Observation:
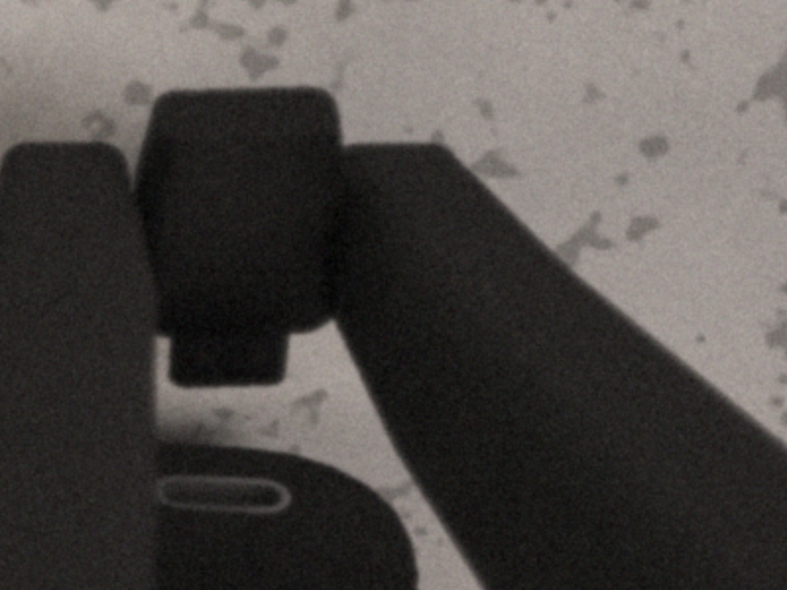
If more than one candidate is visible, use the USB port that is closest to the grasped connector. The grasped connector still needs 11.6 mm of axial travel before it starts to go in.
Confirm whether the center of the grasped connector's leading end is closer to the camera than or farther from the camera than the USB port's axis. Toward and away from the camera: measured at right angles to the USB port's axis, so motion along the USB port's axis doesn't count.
closer

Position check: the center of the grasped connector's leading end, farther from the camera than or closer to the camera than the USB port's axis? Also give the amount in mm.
3 mm closer

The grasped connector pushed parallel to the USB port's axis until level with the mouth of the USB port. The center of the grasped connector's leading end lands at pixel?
(220, 520)

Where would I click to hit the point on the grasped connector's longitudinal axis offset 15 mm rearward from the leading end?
(237, 223)

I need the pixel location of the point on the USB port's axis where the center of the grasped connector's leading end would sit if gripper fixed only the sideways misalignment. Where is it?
(228, 352)

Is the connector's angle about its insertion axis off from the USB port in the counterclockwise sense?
Yes.

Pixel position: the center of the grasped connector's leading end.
(226, 375)

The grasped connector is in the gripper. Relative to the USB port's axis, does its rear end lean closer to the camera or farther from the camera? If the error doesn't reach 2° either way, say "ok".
closer

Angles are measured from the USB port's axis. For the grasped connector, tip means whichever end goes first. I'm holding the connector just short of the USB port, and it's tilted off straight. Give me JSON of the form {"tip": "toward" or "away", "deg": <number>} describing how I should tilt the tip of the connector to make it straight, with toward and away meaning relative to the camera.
{"tip": "toward", "deg": 21}

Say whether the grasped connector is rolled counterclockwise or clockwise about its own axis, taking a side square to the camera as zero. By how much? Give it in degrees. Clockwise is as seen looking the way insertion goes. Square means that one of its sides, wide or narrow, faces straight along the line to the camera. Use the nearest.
10° counterclockwise

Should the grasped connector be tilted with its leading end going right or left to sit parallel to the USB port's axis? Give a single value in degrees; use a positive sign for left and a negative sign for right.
-1
